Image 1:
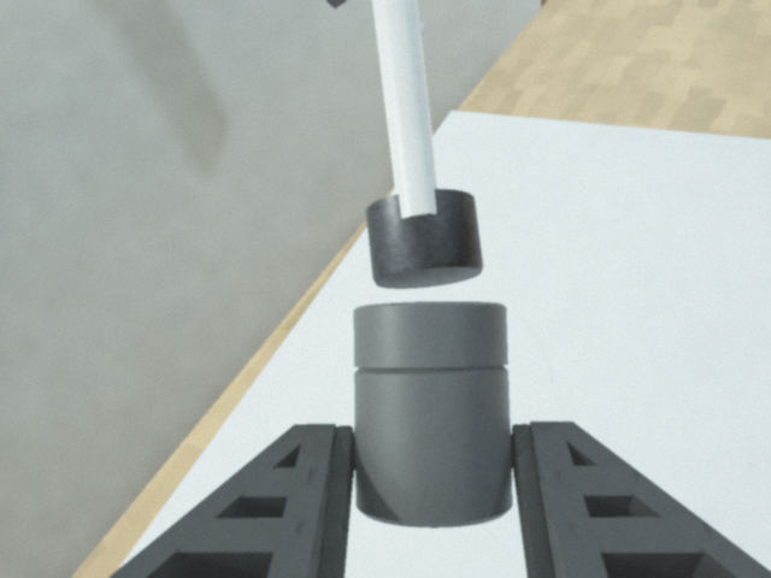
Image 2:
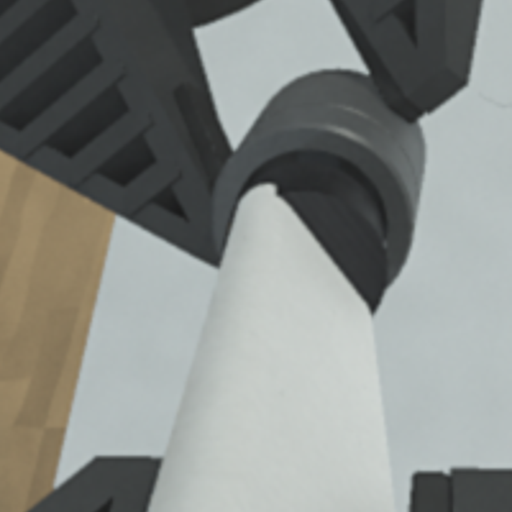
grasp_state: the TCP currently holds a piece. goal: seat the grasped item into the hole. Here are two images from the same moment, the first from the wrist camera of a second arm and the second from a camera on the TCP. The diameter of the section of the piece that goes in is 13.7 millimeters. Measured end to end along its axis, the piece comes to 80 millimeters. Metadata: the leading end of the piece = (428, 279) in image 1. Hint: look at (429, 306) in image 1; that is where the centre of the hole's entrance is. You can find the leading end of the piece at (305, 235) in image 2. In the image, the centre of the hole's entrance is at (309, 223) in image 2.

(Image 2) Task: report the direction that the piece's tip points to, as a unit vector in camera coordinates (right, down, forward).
[0.08, -0.27, 0.96]
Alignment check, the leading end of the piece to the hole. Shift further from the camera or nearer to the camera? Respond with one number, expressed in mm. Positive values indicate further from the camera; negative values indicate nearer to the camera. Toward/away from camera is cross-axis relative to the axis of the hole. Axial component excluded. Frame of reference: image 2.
0
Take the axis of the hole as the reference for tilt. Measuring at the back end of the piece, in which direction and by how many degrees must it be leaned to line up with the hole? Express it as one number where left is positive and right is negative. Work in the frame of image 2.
+6°
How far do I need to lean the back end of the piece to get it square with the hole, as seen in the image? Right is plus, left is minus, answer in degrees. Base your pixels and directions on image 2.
-6°
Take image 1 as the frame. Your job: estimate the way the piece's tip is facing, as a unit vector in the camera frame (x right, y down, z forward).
[0.10, 0.98, -0.15]
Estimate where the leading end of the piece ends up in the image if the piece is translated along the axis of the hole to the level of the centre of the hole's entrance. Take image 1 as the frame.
(429, 306)
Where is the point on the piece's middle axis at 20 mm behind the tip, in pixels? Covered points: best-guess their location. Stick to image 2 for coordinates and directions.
(300, 322)
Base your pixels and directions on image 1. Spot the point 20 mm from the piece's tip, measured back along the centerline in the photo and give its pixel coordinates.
(410, 125)
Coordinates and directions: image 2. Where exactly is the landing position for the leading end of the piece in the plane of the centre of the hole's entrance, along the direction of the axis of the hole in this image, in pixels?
(310, 223)
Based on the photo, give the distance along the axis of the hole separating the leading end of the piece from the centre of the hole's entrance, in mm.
3 mm
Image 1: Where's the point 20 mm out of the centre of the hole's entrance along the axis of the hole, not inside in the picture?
(425, 146)
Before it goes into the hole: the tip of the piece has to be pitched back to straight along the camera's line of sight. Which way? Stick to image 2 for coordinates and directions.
Toward the lens
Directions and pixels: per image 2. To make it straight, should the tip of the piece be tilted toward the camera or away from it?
The tip should be tilted 3° toward the camera.
